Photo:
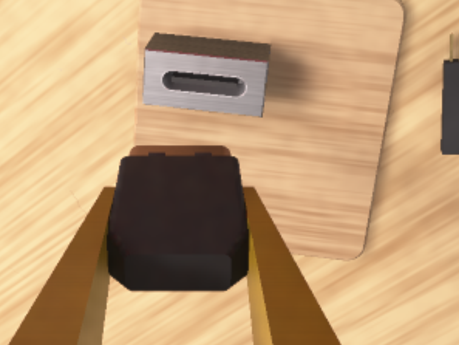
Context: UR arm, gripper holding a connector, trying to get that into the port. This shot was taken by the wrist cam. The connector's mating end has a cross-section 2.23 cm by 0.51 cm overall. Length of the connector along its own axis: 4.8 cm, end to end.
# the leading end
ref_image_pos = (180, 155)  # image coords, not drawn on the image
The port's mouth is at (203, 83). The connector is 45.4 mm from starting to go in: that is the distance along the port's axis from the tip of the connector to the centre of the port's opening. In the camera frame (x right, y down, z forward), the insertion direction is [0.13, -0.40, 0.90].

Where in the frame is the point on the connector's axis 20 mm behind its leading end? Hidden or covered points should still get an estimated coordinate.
(179, 196)
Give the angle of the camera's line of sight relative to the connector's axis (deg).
24
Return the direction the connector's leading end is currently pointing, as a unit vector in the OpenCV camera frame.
[0.00, -0.41, 0.91]
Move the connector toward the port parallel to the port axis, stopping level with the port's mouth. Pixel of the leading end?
(203, 88)
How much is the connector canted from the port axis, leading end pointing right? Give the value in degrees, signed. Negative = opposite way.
-7
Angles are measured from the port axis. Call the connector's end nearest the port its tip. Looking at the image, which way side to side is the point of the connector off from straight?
Left
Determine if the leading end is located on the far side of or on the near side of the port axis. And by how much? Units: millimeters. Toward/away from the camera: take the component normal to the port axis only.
1.2 mm to the far side
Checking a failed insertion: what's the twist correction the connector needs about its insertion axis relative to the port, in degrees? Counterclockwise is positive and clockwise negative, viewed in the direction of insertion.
-4°
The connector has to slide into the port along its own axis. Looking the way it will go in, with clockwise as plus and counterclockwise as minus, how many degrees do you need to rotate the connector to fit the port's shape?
+4°
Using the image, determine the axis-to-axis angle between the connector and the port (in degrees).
8
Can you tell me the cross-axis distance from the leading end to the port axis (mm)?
1.2
